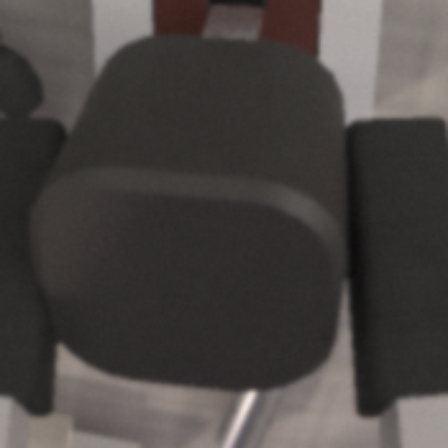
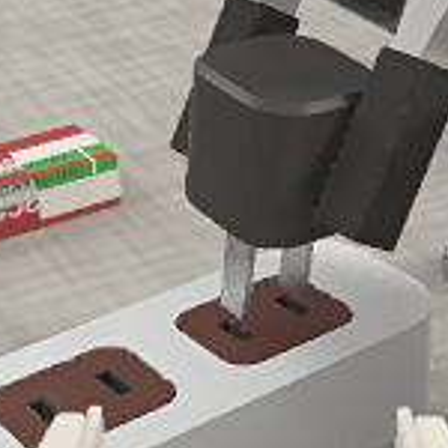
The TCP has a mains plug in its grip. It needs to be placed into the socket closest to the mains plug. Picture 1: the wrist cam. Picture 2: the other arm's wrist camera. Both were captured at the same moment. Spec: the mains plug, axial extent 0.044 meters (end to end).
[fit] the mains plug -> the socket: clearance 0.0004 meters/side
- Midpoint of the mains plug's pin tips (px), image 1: (236, 55)
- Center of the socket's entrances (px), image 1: (236, 45)
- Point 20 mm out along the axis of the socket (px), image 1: (238, 118)
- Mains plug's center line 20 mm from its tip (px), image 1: (217, 143)
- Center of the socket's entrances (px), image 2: (264, 317)
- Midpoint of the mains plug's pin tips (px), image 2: (263, 302)
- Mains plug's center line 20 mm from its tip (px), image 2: (274, 201)
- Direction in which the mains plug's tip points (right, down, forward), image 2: [-0.08, 0.86, 0.51]
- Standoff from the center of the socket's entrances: 3 mm
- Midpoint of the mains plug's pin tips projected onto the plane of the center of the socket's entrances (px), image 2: (264, 317)
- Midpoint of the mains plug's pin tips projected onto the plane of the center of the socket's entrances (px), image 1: (236, 45)
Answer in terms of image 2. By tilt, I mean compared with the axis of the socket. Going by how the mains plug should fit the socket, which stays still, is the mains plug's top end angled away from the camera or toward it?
The top end is angled 3 degrees toward the camera.
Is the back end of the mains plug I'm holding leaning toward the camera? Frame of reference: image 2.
Yes.
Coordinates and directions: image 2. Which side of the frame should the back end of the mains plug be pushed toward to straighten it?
Left
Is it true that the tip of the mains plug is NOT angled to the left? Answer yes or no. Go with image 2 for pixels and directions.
no
